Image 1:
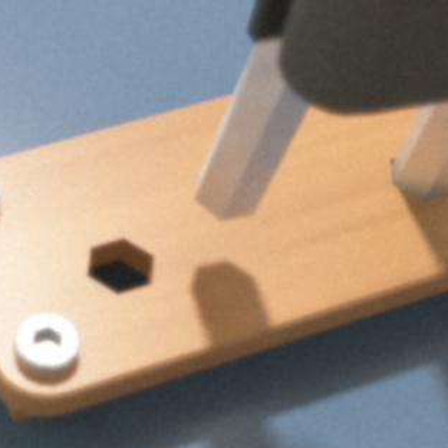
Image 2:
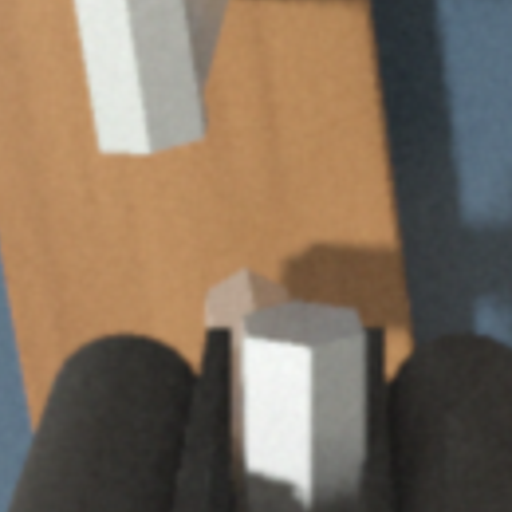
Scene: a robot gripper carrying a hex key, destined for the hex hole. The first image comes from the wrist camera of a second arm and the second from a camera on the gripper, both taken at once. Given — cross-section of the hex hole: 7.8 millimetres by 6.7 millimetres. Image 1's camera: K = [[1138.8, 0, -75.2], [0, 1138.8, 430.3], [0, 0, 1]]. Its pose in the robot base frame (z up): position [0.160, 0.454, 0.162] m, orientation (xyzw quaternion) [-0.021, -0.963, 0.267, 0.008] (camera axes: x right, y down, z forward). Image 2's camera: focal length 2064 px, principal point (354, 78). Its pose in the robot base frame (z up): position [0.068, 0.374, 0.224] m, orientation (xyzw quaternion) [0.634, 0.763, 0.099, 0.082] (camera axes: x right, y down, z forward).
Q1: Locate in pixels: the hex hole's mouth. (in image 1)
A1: (120, 265)

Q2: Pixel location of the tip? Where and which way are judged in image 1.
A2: (225, 196)

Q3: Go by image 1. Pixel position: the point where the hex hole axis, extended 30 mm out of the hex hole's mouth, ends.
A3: (176, 30)

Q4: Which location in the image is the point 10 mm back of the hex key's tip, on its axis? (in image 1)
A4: (256, 130)

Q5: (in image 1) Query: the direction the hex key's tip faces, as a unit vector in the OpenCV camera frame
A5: [-0.04, 0.42, 0.91]

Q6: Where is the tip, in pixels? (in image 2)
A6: (246, 309)

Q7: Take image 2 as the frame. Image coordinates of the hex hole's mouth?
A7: (261, 394)

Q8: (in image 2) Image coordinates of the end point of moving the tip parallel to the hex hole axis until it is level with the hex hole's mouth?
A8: (250, 276)

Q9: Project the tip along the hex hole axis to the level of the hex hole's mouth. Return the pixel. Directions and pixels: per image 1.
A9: (209, 243)

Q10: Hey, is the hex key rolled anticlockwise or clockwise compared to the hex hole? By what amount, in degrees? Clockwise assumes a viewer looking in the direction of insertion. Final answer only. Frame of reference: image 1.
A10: 7 degrees clockwise

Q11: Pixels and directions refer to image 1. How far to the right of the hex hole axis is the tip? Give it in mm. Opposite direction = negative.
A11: 8

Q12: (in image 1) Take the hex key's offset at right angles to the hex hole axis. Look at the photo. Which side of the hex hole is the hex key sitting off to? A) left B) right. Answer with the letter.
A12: B

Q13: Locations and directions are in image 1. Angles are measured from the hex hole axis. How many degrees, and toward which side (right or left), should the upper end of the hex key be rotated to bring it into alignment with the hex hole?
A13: 4° to the left

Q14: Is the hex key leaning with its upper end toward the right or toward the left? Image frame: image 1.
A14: Its upper end is leaning toward the right.

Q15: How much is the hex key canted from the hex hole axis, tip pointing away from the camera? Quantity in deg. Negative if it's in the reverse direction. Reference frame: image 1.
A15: 5

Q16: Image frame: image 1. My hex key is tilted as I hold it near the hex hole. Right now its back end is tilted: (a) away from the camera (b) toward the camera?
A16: b

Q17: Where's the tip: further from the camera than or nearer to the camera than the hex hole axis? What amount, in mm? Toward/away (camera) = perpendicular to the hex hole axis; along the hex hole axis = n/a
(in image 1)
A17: 6 mm further

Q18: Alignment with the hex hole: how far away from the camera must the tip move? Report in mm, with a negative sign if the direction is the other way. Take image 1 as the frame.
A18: -6

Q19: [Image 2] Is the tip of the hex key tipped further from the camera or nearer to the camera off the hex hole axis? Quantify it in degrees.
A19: 2 degrees further

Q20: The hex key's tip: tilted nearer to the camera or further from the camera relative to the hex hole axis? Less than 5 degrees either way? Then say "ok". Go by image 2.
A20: ok
